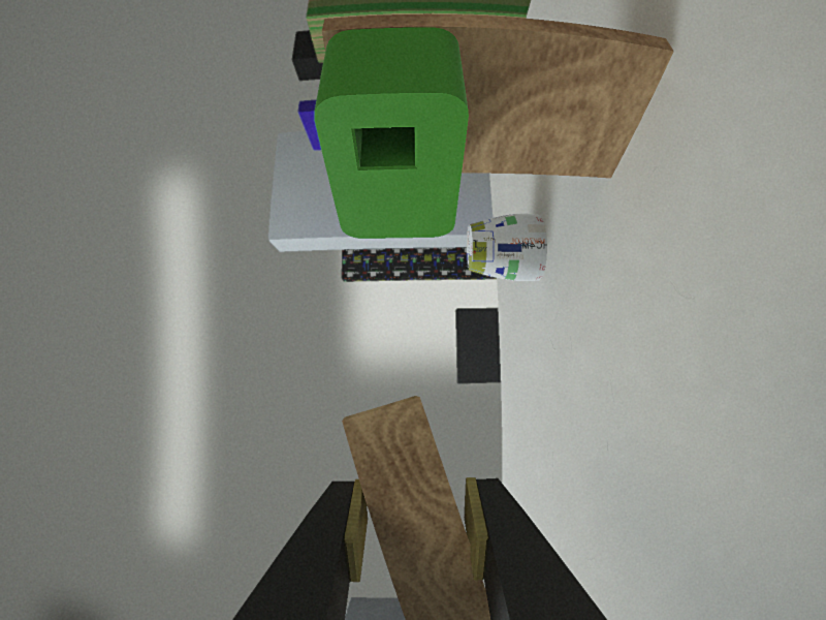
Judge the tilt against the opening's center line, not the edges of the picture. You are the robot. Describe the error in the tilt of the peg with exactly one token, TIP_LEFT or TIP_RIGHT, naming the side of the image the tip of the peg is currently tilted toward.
TIP_LEFT

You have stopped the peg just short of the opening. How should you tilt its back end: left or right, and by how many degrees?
Left, 17°

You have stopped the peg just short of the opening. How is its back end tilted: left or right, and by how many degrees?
Right, 17°
